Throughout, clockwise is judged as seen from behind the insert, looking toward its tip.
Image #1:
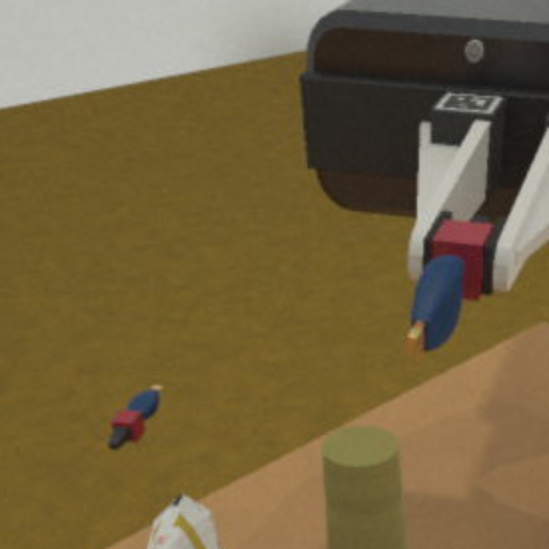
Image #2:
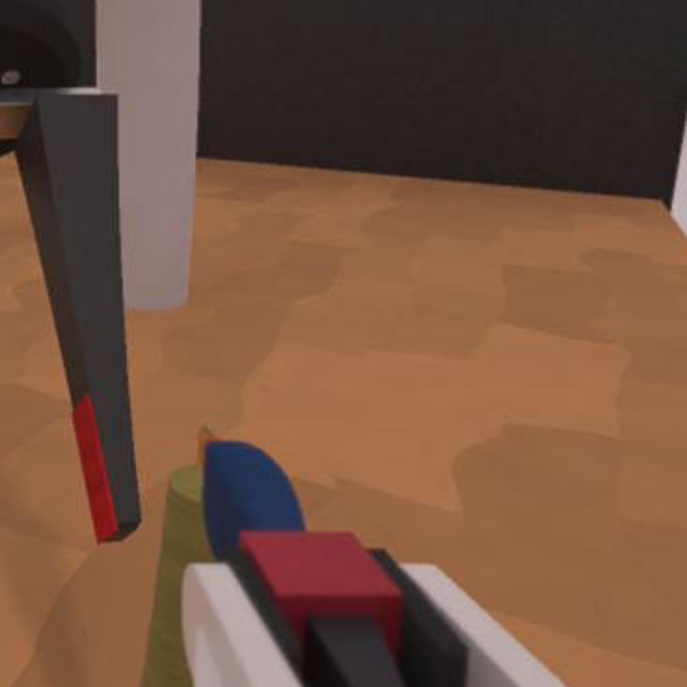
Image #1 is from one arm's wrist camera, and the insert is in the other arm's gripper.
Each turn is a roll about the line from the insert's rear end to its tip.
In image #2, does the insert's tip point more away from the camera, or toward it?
Away
